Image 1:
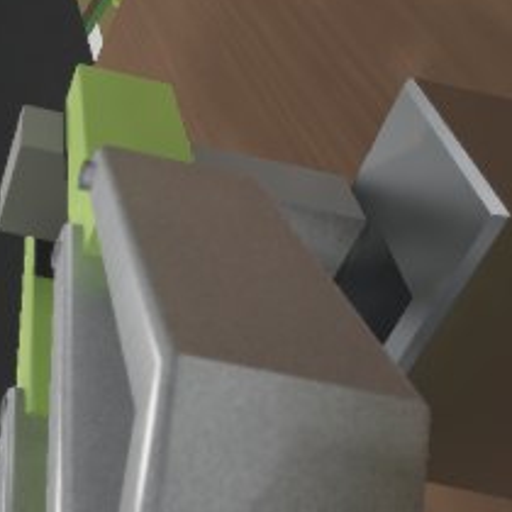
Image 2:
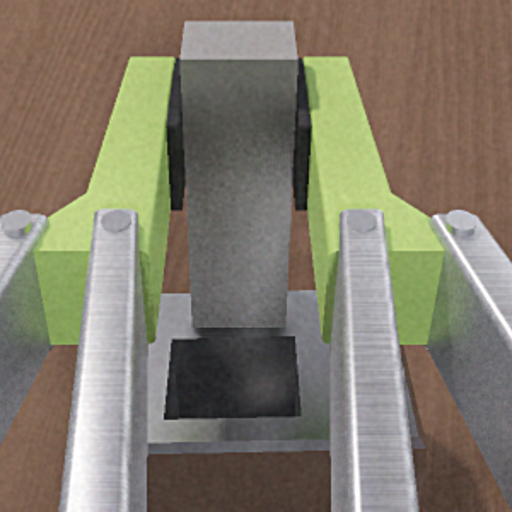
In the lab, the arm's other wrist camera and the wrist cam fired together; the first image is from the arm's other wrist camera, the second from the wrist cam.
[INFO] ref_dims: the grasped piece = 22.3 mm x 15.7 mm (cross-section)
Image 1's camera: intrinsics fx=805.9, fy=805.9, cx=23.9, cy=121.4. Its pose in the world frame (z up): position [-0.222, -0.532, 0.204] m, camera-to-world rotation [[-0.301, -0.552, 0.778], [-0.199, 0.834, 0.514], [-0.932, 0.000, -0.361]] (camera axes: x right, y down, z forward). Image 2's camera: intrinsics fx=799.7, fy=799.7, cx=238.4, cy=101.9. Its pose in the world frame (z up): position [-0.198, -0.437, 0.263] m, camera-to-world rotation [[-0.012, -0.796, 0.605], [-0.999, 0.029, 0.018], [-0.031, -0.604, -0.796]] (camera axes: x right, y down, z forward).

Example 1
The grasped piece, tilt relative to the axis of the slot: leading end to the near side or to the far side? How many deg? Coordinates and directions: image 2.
Far side, 3°
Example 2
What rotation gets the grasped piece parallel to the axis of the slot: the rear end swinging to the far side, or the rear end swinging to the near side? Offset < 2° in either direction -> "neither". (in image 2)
Far side
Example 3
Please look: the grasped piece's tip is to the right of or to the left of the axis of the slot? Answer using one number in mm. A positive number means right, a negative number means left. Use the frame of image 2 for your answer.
2
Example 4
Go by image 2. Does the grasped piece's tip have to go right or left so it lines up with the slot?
Left
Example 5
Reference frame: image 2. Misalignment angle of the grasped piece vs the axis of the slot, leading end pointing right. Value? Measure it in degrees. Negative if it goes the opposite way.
-2
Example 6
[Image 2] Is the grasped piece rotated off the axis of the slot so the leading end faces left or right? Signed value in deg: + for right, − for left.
-2
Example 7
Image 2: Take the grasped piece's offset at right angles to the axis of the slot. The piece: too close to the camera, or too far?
Too far
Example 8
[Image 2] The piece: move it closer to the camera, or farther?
Closer
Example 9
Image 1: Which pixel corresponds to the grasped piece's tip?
(333, 237)
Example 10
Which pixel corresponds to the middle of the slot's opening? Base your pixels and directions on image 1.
(361, 311)
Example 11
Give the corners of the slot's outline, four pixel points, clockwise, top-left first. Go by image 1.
(376, 220), (412, 298), (346, 405), (320, 322)
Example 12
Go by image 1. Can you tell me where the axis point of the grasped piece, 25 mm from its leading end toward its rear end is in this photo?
(225, 213)
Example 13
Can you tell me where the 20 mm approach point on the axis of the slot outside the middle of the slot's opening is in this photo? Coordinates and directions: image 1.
(264, 291)
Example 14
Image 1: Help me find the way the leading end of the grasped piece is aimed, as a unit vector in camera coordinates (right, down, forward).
[0.97, 0.22, 0.09]
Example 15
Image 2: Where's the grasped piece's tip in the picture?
(238, 303)
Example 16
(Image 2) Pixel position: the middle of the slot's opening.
(232, 375)
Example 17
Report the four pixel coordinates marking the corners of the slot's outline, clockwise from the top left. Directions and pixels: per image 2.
(171, 338), (295, 336), (301, 416), (163, 419)
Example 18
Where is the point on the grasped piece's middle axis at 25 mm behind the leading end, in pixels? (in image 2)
(238, 226)
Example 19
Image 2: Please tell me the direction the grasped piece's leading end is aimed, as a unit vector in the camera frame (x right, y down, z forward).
[0.00, 0.84, 0.54]
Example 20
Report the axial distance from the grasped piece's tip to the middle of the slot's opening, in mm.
1 mm
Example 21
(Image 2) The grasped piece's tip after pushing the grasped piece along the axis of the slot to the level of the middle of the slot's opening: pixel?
(239, 305)
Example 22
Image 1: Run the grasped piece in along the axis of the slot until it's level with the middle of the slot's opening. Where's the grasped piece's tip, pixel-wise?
(337, 237)
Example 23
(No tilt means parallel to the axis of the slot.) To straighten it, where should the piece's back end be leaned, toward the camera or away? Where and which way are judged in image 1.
It should be leaned away from the camera.
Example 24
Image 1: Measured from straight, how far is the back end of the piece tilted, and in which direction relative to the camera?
3°, toward the camera
